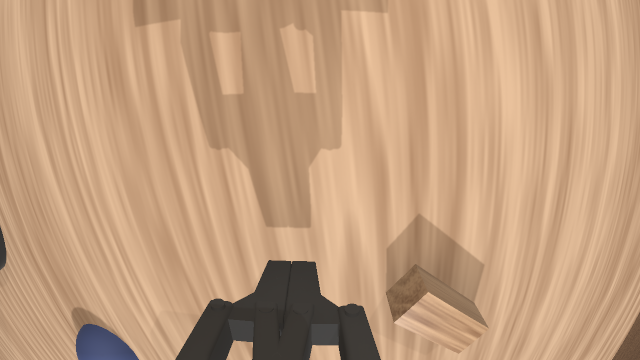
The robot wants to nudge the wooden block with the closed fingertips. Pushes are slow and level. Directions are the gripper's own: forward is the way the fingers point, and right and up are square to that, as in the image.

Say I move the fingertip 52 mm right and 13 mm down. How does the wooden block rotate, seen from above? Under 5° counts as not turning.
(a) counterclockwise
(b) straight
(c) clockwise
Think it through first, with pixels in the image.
The push goes from (292, 271) to (418, 293).
In the image, it goes mostly right.
The center of mass is at (439, 312). Projected to the push's height, it's at (441, 317).
The push's line passes above the center of mass.
Pushing right, above the center of mass, turns it clockwise.
Answer: c

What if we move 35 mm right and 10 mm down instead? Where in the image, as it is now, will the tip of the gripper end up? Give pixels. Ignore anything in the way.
(379, 290)

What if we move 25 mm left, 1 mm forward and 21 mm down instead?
(236, 306)
